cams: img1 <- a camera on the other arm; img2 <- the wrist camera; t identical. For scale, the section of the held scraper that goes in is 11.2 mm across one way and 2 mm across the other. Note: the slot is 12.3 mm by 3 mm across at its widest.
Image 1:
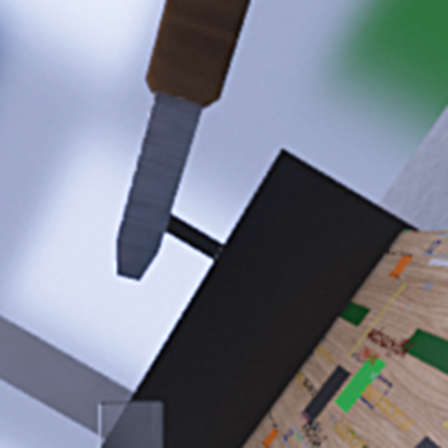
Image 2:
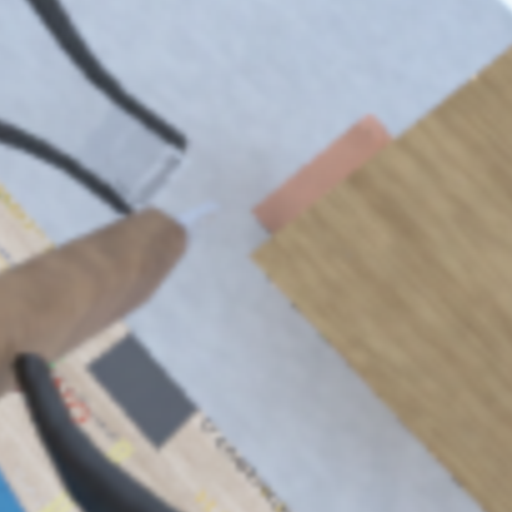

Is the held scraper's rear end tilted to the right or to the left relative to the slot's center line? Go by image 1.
Right

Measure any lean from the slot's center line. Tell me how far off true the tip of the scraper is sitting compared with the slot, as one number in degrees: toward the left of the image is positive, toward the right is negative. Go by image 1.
17°

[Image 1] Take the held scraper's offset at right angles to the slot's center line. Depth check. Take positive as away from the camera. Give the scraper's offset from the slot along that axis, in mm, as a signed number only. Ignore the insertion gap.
+2

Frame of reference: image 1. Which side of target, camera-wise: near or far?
Far.

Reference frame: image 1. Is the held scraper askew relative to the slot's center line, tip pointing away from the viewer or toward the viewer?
Away

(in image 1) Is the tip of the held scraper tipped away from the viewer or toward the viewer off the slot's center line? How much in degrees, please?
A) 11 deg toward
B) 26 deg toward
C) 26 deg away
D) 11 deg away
C
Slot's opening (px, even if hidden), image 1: [129, 403]
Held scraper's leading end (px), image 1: [128, 278]
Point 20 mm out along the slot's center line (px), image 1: [129, 323]
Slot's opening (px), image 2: [157, 181]
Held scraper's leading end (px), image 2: [208, 221]
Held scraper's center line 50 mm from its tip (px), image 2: [124, 267]
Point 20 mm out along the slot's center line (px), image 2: [182, 201]
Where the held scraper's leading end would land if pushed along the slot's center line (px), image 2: [165, 185]
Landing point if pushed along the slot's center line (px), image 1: [128, 404]
